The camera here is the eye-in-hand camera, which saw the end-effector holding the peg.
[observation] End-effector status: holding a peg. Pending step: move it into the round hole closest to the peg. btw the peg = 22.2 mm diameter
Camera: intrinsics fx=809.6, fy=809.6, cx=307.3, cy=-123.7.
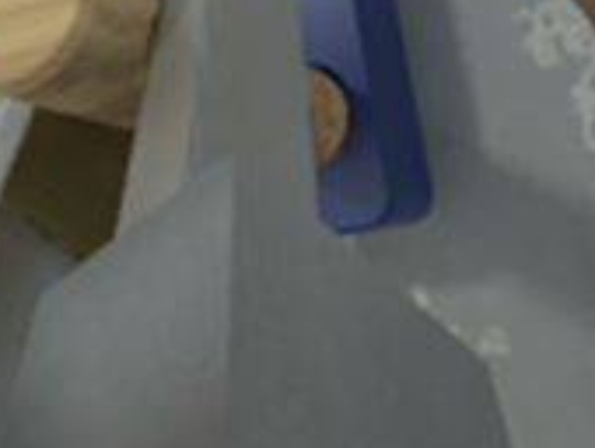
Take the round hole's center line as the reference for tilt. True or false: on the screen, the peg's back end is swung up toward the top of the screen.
True

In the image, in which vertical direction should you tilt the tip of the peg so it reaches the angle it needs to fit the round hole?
Up

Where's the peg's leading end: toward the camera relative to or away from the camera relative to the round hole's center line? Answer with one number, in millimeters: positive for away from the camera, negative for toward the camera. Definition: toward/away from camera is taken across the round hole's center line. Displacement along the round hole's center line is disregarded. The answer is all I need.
0.0

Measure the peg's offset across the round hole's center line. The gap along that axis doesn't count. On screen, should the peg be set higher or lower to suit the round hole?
higher

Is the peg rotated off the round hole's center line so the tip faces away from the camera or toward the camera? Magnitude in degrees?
7° away

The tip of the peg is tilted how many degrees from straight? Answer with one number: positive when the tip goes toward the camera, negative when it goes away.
-7°
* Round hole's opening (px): (310, 112)
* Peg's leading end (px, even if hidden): (303, 120)
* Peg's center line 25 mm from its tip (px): (260, 102)
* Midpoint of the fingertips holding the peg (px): (154, 46)
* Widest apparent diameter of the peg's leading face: 87 px
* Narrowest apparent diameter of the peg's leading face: 77 px
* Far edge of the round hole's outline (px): (270, 107)
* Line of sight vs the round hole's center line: 28°
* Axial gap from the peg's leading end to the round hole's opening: 3.5 mm
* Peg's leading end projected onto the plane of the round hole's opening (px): (310, 120)
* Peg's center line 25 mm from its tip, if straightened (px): (246, 114)
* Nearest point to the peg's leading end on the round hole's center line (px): (303, 111)
